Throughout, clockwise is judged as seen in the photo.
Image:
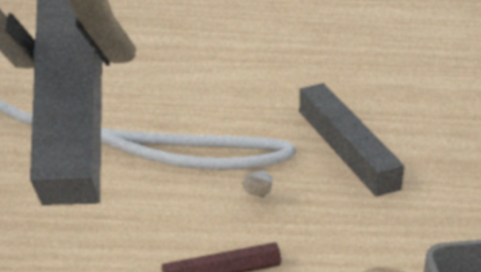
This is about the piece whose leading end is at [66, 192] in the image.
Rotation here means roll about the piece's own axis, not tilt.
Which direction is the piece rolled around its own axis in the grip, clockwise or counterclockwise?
Clockwise

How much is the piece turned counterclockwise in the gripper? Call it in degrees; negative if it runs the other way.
-14.9
